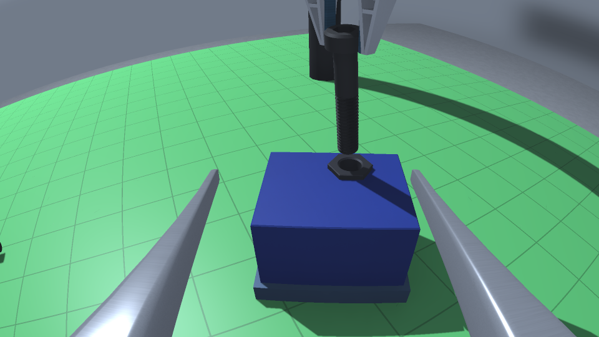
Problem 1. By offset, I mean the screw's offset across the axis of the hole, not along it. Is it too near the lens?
Yes
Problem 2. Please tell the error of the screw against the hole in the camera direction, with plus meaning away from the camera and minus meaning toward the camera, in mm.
-2.7 mm
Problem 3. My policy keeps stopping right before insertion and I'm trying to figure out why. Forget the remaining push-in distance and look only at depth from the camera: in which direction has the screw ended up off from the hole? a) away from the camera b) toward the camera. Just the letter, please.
b
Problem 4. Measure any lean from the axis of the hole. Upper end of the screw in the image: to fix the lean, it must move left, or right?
right
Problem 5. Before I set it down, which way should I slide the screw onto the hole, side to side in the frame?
Right
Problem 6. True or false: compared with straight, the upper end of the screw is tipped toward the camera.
True
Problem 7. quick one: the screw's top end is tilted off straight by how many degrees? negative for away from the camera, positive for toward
+8°
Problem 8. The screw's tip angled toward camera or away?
away
